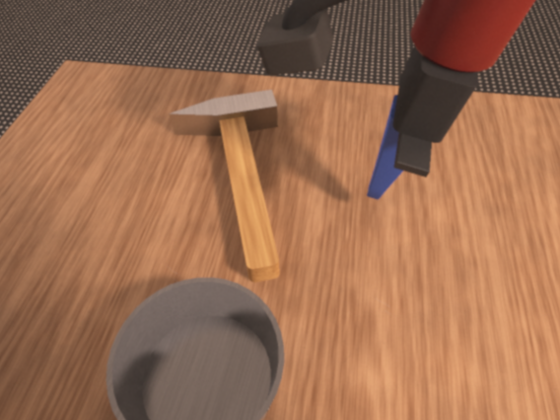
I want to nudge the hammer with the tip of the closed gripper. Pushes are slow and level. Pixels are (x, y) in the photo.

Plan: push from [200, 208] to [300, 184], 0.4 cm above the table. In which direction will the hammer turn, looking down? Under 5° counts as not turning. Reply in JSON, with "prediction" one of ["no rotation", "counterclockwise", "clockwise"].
{"prediction": "counterclockwise"}
